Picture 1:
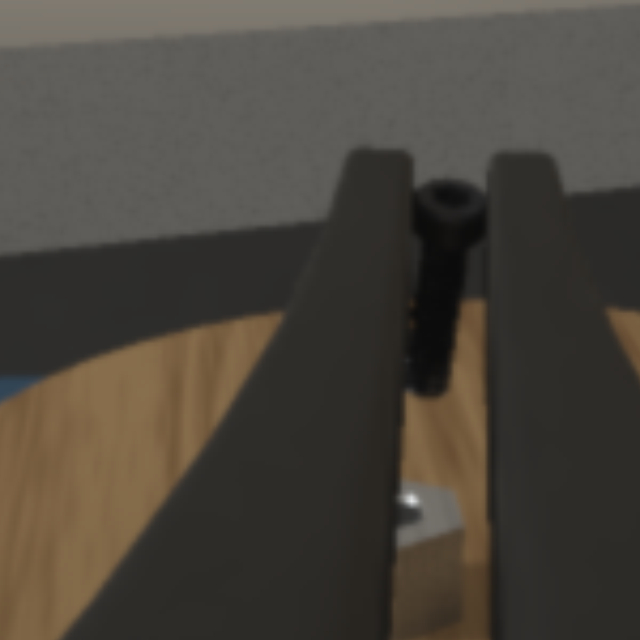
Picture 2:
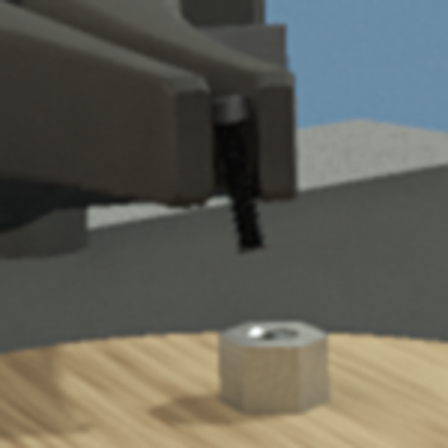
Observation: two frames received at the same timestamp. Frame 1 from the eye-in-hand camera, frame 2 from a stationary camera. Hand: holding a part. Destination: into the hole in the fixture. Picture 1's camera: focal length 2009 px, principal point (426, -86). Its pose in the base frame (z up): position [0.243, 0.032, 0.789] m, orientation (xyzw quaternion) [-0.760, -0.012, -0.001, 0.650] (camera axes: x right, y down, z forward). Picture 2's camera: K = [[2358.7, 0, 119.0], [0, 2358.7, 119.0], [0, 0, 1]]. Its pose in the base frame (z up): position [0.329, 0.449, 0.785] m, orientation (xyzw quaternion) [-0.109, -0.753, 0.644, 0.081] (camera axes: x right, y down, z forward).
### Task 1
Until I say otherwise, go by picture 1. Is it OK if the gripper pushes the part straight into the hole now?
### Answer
Not yet. Tilt the part's back end 5° to the left and 16° away from the viewer, pivoting on its bottom. Shift the part 3 mm to the left and 1 mm toward the viewer. Then push it straight in.
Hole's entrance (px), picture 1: (390, 510)
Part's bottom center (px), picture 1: (426, 385)
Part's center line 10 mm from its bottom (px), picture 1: (440, 285)
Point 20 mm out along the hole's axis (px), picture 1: (393, 278)
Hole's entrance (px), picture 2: (273, 334)
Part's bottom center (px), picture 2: (252, 251)
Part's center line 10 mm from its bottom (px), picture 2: (236, 168)
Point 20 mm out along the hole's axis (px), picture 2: (272, 170)
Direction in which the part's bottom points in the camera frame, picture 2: [0.18, 0.98, -0.08]
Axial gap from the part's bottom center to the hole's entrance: 11 mm
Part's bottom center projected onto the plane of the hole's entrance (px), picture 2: (253, 338)
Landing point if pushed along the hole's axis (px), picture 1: (424, 506)

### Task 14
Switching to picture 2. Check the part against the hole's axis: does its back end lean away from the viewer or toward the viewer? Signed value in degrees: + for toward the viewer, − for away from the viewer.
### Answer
-13

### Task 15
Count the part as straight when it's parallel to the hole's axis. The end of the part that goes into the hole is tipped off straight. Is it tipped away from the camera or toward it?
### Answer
toward
